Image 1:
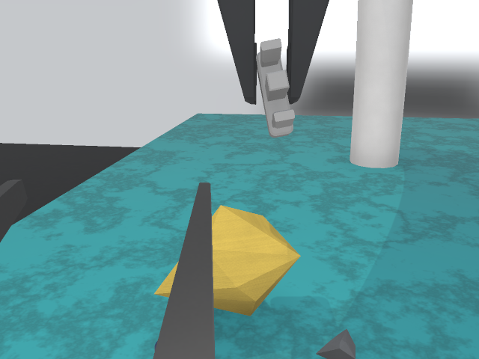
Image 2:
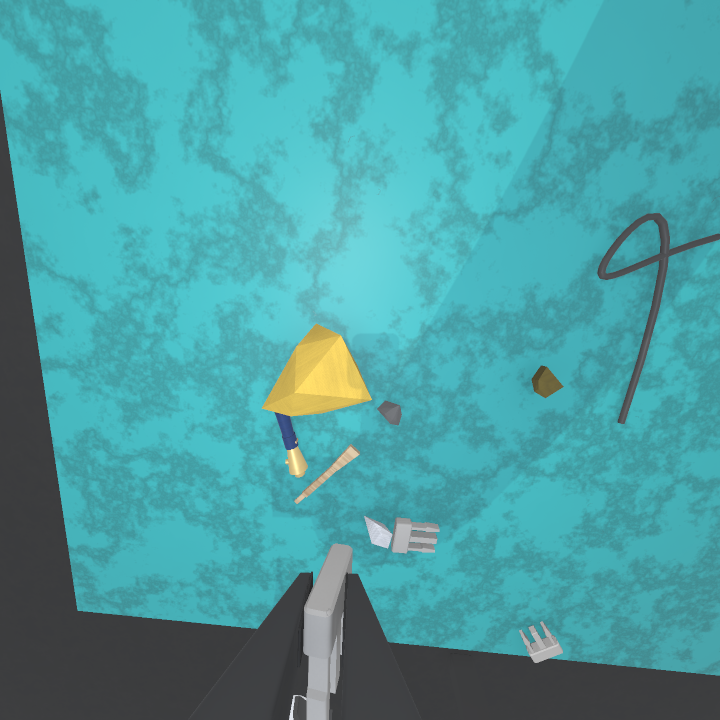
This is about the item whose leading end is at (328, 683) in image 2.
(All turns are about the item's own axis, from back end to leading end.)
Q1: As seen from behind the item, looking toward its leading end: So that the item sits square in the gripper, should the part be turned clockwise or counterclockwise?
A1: Counterclockwise
